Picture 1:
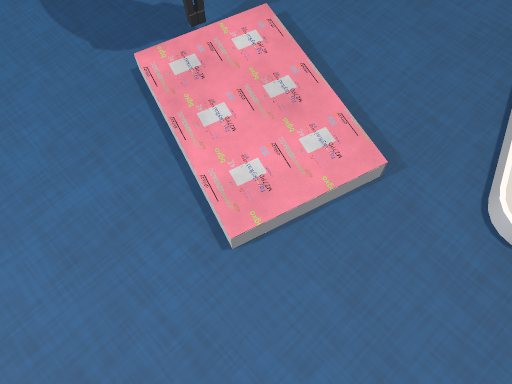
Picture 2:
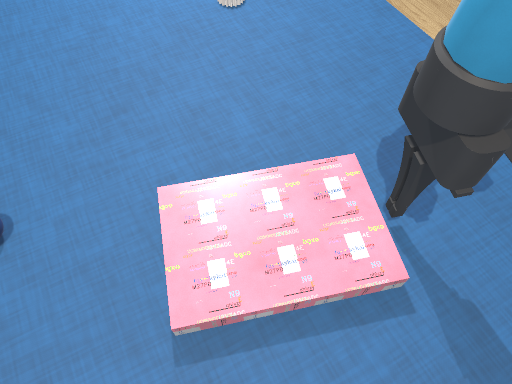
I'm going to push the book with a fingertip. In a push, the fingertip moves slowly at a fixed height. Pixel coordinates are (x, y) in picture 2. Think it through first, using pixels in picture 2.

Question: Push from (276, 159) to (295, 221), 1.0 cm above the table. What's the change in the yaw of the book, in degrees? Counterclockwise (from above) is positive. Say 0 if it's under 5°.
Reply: Center of mass: (274, 235)
Looking along the push, its line passes 2.5 cm left of the center of mass.
Pushing on the left turns it clockwise.
Answer: -14
